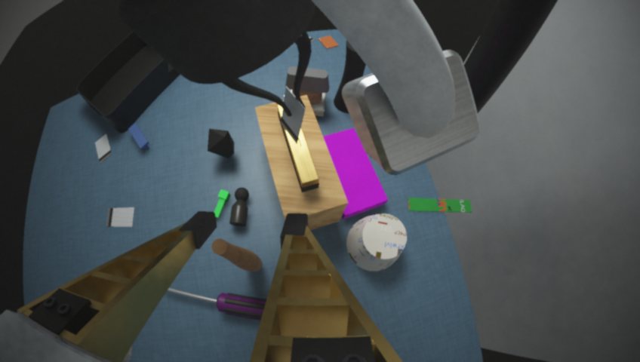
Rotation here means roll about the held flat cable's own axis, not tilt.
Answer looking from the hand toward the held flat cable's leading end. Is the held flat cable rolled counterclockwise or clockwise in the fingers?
counterclockwise

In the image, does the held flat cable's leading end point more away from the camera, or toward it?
away

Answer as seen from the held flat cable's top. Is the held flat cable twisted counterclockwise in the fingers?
yes
